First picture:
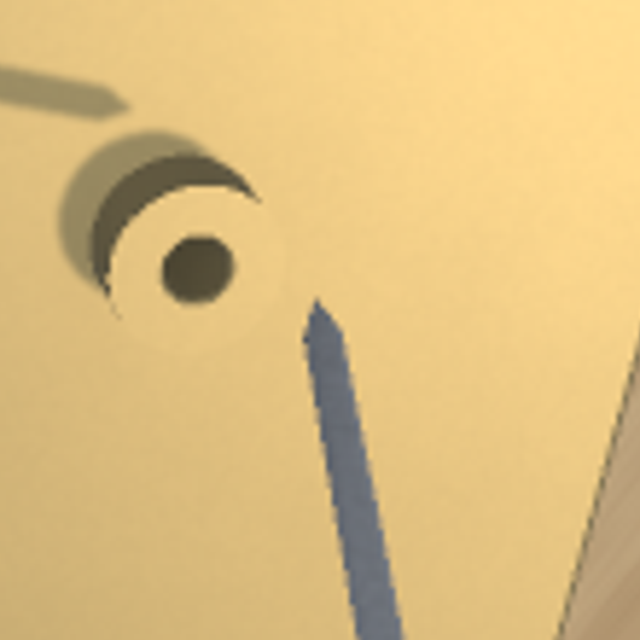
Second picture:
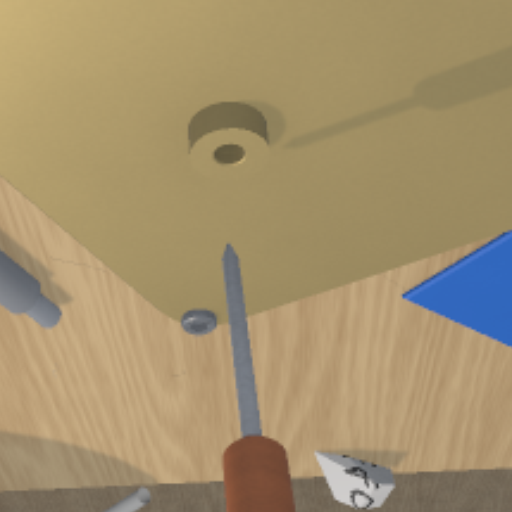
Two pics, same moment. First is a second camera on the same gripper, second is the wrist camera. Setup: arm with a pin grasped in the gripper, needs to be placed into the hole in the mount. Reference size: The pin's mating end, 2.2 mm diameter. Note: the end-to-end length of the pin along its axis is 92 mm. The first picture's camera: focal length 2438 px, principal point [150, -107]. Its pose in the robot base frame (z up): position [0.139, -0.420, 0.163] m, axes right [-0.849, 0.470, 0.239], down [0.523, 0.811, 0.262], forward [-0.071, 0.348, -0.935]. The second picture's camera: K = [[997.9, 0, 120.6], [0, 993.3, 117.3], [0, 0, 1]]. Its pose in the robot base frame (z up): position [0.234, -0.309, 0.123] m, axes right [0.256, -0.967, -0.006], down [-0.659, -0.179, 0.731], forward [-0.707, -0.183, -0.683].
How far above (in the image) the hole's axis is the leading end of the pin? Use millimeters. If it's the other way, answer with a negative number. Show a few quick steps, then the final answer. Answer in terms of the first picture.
Leading end at [316, 302], hole at [197, 270]
Gap along the axis ≈ 11.5 mm
Pushed straight in, it lands at [258, 221]
Its miss has a component of 42.7 px toward the top of the picture
Scale that way ≈ 15.42 px/mm
Offset = 42.7 / 15.42 = 2.8 mm
So: 2.8
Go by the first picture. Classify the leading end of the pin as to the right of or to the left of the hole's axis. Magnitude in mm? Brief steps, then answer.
Leading end at [316, 302], hole at [197, 270]
Gap along the axis ≈ 11.5 mm
Pushed straight in, it lands at [258, 221]
Its miss has a component of 60.5 px to the right
Scale that way ≈ 16.17 px/mm
Offset = 60.5 / 16.17 = 3.7 mm
So: Right, 3.7 mm
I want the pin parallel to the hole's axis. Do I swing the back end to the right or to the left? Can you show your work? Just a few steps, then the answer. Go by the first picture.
Leading end at [316, 302]
20 mm back along its center line: [363, 549]
If it were straight, that would be at [443, 477]
The difference has a component of 72.9 px to the left
At about 19.9 px/mm, that's 72.9 / 19.9 = 3.7 mm
Its back end leans asin(3.7 / 20) = 11° that way, so its leading end points to the right
So: Right
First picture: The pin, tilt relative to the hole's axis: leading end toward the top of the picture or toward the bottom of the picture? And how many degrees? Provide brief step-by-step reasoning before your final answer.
Leading end at [316, 302]
20 mm back along its center line: [363, 549]
If it were straight, that would be at [443, 477]
The difference has a component of 70.1 px toward the bottom of the picture
At about 18.64 px/mm, that's 70.1 / 18.64 = 3.8 mm
Its back end leans asin(3.8 / 20) = 11° that way, so its leading end points toward the top of the picture
So: Up, 11 deg
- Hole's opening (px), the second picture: [229, 155]
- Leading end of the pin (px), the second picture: [228, 243]
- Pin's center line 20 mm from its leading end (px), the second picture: [241, 352]
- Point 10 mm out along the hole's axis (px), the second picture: [234, 213]
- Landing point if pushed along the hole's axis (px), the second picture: [222, 176]
